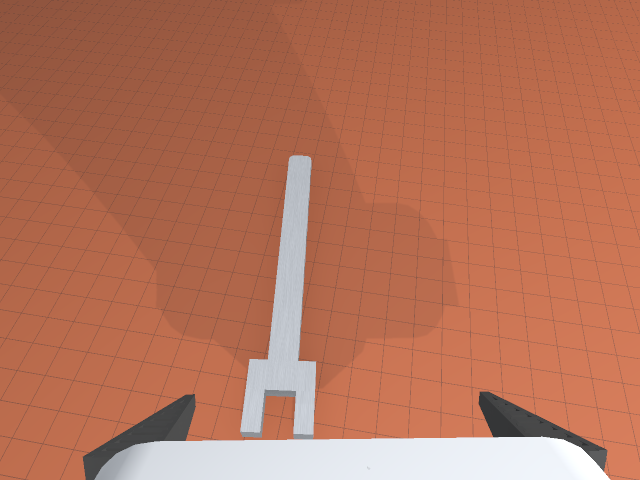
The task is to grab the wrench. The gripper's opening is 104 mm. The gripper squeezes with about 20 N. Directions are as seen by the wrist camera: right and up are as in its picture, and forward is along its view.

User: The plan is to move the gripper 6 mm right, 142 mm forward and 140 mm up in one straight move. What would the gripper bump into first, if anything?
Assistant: Nothing

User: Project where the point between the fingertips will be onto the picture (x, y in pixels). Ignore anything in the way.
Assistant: (338, 117)
